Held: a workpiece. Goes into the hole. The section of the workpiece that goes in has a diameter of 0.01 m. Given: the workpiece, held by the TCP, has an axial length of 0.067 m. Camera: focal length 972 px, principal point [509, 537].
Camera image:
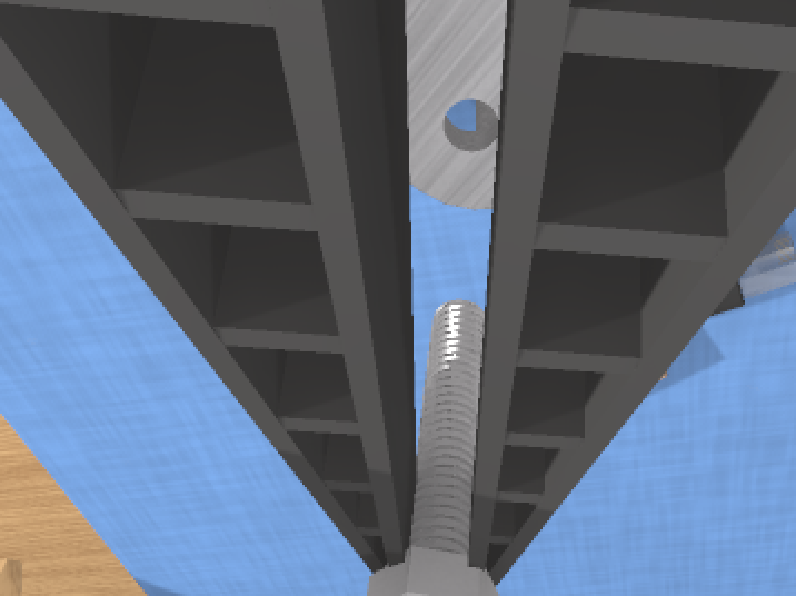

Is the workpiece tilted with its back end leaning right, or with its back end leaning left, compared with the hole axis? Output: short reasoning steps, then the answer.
Leading end at [460, 321]
50 mm back along its center line: [440, 539]
If it were straight, that would be at [457, 552]
The difference has a component of 16.5 px left
At about 7.06 px/mm, that's 16.5 / 7.06 = 2.3 mm
Its back end leans asin(2.3 / 50) = 3° that way, so its leading end points right
Answer: left
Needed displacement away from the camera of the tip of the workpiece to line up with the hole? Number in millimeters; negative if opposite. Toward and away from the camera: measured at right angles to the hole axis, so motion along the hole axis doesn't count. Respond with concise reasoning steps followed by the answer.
Leading end at [460, 321], hole at [471, 126]
Gap along the axis ≈ 40.0 mm
Pushed straight in, it lands at [463, 187]
Its miss has a component of 62.0 px away from the camera
Scale that way ≈ 4.72 px/mm
Offset = 62.0 / 4.72 = 13.1 mm
Answer: -13.1
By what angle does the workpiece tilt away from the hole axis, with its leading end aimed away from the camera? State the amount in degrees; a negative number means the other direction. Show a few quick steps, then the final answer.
Leading end at [460, 321]
50 mm back along its center line: [440, 539]
If it were straight, that would be at [457, 552]
The difference has a component of 12.4 px toward the camera
At about 4.21 px/mm, that's 12.4 / 4.21 = 2.9 mm
Its back end leans asin(2.9 / 50) = 3° that way, so its leading end points away from the camera
Answer: 3
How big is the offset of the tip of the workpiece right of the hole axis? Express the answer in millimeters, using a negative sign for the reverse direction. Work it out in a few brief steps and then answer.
Leading end at [460, 321], hole at [471, 126]
Gap along the axis ≈ 40.0 mm
Pushed straight in, it lands at [463, 187]
Its miss has a component of 7.3 px left
Scale that way ≈ 5.17 px/mm
Offset = 7.3 / 5.17 = 1.4 mm
Answer: -1.4
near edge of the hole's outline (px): [471, 99]
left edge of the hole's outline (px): [443, 125]
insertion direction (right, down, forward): [-0.02, -0.80, 0.60]
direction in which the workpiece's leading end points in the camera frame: [0.02, -0.76, 0.65]
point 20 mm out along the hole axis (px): [470, 187]
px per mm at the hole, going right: 5.3
